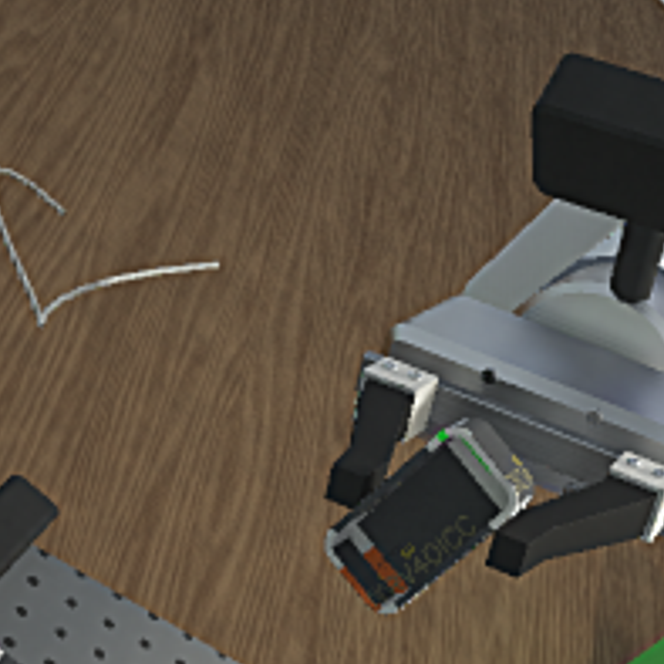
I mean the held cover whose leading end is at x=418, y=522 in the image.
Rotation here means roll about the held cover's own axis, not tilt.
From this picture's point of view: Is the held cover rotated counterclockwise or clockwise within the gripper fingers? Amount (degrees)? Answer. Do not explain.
Clockwise, 30°
